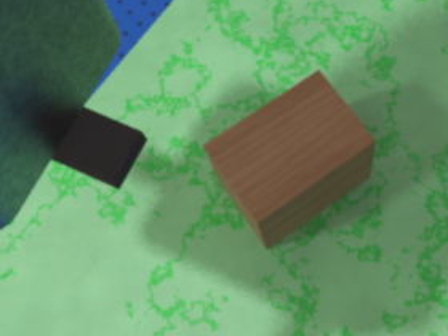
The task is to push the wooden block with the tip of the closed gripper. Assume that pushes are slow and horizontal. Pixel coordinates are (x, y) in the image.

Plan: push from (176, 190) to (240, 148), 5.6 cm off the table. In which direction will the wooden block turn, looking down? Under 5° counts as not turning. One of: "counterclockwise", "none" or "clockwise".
clockwise
